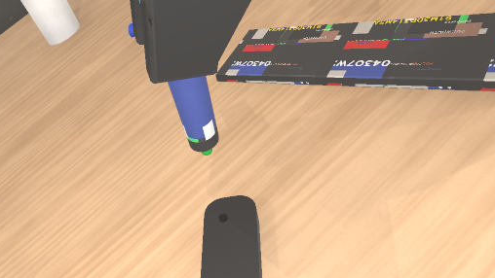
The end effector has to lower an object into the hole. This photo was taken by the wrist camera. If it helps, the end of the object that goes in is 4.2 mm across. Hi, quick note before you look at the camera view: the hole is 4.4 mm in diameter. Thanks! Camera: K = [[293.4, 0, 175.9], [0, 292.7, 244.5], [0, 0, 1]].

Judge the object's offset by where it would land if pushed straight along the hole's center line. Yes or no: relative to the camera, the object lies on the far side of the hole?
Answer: Yes
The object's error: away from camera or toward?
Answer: Away from the camera.
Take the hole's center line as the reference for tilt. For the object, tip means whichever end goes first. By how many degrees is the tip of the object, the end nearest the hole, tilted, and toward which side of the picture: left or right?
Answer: 2° to the left
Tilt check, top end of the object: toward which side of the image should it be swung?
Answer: Left
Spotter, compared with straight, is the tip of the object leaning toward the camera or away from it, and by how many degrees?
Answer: Away from the camera, 7°
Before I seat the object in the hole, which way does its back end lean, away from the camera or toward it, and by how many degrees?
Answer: Toward the camera, by 7 degrees.
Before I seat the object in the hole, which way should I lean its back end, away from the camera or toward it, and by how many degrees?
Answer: Away from the camera, by 7 degrees.
